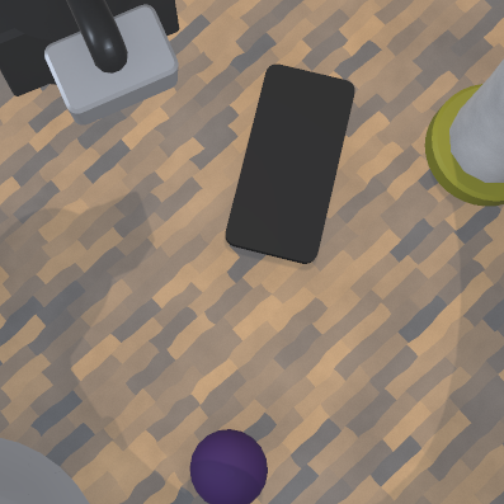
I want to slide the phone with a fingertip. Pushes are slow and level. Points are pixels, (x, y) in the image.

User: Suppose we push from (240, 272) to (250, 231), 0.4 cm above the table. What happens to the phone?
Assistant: It slides along with almost no turn.
